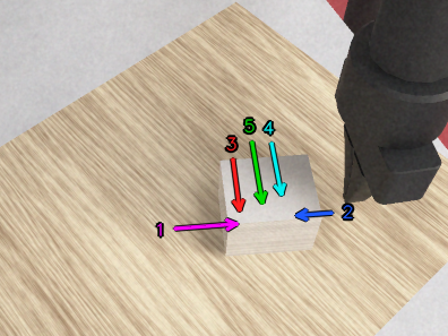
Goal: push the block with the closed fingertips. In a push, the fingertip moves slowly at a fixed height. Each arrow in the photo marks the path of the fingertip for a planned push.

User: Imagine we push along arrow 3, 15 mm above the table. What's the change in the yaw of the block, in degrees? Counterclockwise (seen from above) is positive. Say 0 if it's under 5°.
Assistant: 30

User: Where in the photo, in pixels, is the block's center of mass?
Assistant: [266, 205]

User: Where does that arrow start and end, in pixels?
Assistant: From [232, 159] to [239, 209]
